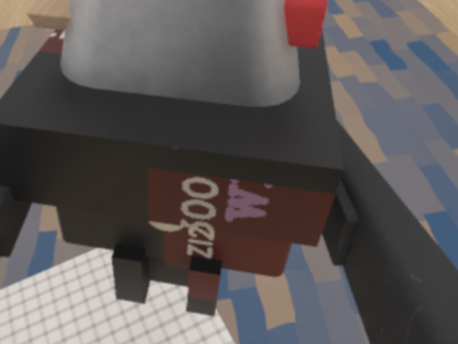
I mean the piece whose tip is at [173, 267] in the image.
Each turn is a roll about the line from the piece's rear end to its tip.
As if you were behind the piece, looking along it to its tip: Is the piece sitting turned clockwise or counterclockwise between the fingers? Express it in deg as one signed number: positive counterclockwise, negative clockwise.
-9
